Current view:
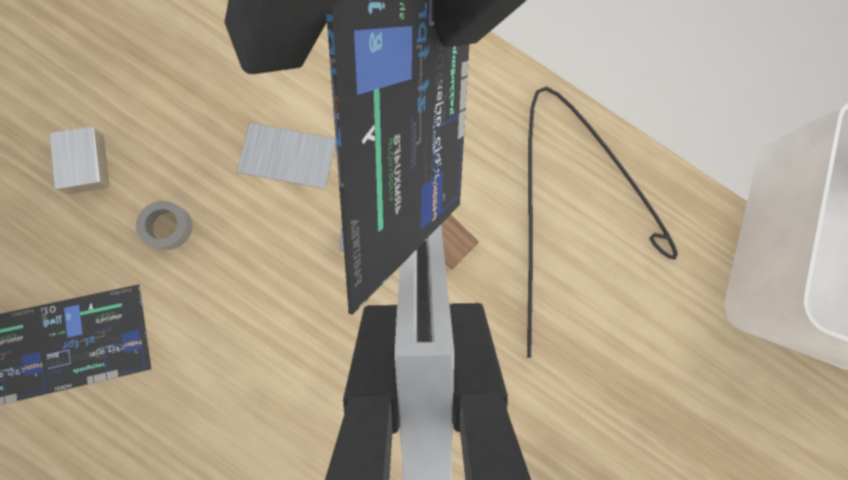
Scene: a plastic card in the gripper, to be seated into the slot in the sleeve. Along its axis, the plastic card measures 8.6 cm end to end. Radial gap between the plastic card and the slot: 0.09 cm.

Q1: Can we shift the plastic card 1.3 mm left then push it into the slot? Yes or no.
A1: No. That move goes the wrong way. Swing the plastic card's rear end 2 degrees left and 2 degrees closer to the camera, pivoting on its tip. Twist it 25 degrees counterclockwise, as seen from its rear end. Move the plastic card 1.3 mm right. Then push it straight in.
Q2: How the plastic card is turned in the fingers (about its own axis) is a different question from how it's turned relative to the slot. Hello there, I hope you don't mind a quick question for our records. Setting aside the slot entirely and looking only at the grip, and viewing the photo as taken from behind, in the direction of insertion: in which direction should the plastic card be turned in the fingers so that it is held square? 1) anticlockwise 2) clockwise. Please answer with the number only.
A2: 2
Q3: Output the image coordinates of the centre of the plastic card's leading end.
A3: (416, 248)
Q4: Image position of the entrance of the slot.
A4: (422, 254)
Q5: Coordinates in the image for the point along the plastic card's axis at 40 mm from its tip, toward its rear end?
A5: (418, 54)
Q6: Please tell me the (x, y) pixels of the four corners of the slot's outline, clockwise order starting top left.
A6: (416, 202), (425, 201), (432, 340), (416, 340)
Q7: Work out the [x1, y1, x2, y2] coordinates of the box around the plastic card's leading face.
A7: [352, 206, 458, 311]
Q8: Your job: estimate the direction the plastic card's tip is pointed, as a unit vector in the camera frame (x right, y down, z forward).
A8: [-0.02, 0.89, 0.46]
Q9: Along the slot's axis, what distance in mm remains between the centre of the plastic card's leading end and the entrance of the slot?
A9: 1.8 mm
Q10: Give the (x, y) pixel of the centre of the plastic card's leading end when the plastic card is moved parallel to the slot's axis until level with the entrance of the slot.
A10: (416, 255)
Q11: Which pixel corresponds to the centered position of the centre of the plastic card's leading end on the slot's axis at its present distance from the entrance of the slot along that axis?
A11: (422, 248)
